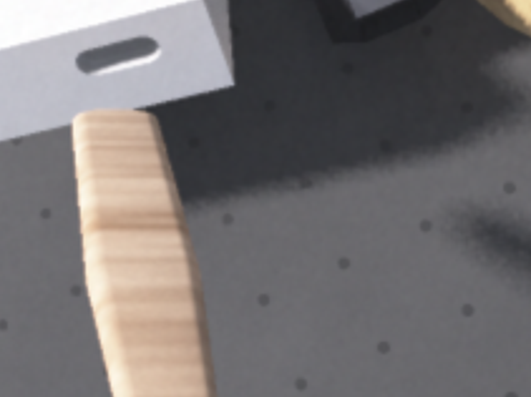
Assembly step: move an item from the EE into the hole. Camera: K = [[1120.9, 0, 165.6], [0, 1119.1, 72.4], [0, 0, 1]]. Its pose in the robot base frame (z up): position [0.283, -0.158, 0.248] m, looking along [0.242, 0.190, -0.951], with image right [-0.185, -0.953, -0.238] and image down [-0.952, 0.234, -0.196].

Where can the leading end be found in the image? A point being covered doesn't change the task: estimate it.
(114, 117)
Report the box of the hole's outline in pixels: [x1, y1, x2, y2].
[75, 36, 159, 74]
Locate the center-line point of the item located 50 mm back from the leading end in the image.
(138, 249)
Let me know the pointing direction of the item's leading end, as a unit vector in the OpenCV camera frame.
[-0.11, -0.34, 0.94]
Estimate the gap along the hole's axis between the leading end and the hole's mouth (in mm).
14.6 mm
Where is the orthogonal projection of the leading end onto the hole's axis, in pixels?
(115, 107)
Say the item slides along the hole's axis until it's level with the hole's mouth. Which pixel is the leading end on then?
(116, 65)
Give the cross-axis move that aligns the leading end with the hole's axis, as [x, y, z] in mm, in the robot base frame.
[1.4, -1.1, 1.8]
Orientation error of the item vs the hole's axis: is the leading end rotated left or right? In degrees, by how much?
left, 4.8°
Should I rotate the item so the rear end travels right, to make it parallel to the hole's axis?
no
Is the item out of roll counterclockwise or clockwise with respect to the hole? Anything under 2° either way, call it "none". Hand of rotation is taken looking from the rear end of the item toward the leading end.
clockwise
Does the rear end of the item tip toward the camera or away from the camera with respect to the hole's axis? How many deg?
toward, 21.2°
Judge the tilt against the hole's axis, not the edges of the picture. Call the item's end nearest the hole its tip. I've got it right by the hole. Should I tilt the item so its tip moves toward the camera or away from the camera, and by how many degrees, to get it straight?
Tip toward the camera, 21.2°
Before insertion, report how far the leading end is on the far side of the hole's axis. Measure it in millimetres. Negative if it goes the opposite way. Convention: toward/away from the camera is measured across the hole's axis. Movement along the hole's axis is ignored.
+2.5
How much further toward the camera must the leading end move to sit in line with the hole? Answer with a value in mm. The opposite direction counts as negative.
+2.5
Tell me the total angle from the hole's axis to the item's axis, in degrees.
21.7°
